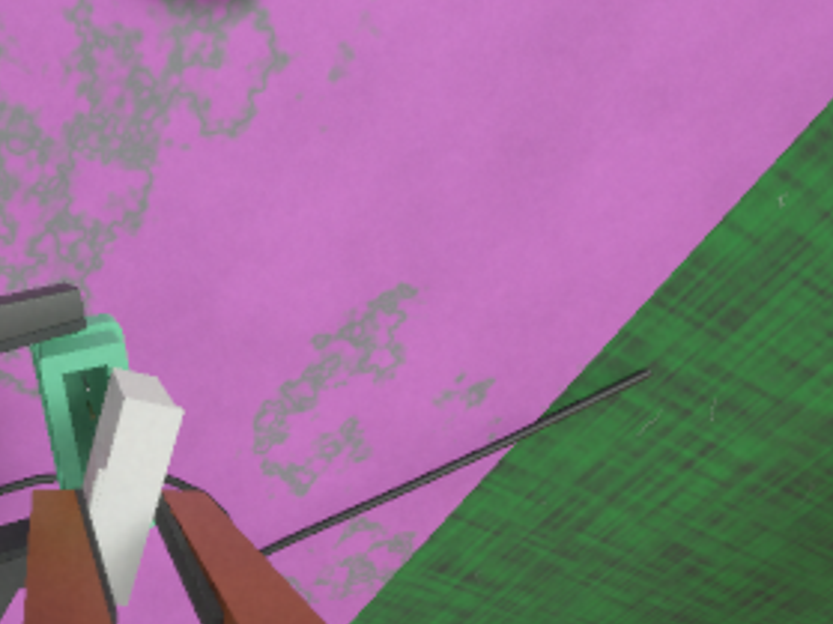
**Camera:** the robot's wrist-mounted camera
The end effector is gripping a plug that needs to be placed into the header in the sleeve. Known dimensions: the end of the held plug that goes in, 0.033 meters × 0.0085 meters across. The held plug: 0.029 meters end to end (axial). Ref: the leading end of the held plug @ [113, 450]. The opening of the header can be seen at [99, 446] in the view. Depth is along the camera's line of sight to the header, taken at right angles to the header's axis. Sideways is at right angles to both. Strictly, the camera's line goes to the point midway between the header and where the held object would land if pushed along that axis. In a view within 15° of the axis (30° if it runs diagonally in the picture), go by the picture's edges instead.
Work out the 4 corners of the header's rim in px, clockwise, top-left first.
[61, 373], [107, 364], [134, 514], [91, 522]

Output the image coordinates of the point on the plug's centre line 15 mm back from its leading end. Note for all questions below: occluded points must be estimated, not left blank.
[119, 476]

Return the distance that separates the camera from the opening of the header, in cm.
14.2 cm

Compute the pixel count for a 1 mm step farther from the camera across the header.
4.5

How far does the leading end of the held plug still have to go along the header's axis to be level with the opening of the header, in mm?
3.5 mm

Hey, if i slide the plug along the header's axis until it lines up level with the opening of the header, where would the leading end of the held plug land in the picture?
[111, 444]

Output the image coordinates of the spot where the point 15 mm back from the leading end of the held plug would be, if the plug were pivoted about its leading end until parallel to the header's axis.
[125, 482]

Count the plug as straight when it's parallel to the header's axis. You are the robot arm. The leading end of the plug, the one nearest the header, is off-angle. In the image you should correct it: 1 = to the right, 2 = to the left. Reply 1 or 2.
2

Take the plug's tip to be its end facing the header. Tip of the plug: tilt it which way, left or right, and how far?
3° to the left

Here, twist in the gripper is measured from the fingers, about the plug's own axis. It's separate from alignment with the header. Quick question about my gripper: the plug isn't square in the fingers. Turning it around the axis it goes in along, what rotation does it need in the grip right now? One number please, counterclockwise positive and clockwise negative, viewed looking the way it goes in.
11°

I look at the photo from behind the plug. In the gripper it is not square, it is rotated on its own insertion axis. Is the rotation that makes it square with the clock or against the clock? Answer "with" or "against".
against

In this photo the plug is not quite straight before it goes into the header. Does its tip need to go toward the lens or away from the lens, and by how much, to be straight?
Toward the lens, 5°

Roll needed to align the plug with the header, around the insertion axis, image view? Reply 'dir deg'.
ccw 24

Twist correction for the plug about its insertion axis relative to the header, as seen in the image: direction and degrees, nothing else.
counterclockwise 24°

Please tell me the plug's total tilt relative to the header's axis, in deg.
6
